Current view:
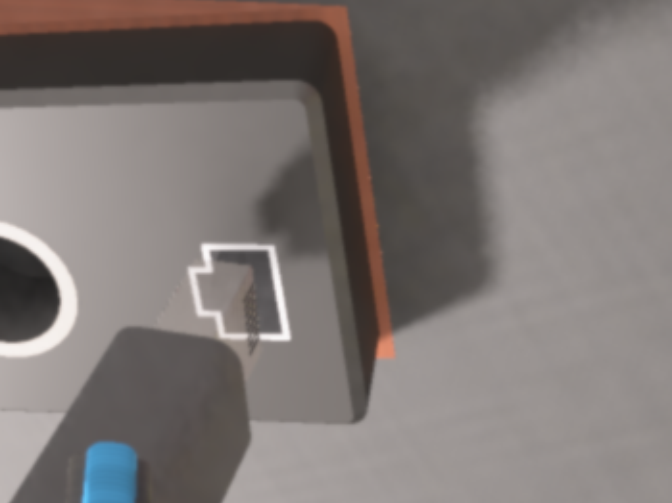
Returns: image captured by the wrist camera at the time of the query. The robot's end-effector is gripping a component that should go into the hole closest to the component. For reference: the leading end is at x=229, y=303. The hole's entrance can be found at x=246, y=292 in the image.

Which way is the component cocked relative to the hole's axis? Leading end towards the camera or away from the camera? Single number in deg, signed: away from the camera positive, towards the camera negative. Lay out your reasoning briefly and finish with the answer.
Leading end at x=229, y=303
20 mm back along its center line: x=167, y=417
If it were straight, that would be at x=193, y=423
The difference has a component of 4.0 px away from the camera
At about 7.2 px/mm, that's 4.0 / 7.2 = 0.6 mm
Its tail end leans asin(0.6 / 20) = 2° that way, so its leading end points towards the camera
Answer: -2
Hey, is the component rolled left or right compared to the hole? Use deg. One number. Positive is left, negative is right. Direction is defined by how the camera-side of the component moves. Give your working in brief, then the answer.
Across its leading end, its midline runs from x=193, y=298 to x=266, y=308
Matched to the hole, that would run from x=194, y=299 to x=266, y=307
So it's rolled about 2° right
Answer: -2
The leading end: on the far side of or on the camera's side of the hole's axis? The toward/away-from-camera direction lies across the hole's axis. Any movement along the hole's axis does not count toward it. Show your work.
Leading end at x=229, y=303, hole at x=246, y=292
Gap along the axis ≈ 7.0 mm
Pushed straight in, it lands at x=241, y=266
Its miss has a component of 22.8 px towards the camera
Scale that way ≈ 6.69 px/mm
Offset = 22.8 / 6.69 = 3.4 mm
Answer: camera's side
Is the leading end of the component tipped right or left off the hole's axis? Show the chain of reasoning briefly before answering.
Leading end at x=229, y=303
20 mm back along its center line: x=167, y=417
If it were straight, that would be at x=193, y=423
The difference has a component of 27.1 px left
At about 9.82 px/mm, that's 27.1 / 9.82 = 2.8 mm
Its tail end leans asin(2.8 / 20) = 8° that way, so its leading end points right
Answer: right
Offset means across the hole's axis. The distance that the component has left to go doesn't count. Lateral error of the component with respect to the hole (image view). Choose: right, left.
Left
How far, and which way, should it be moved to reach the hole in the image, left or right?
1.4 mm right
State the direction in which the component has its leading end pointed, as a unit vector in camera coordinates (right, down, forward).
[0.42, -0.41, 0.81]
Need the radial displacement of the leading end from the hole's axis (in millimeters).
3.7
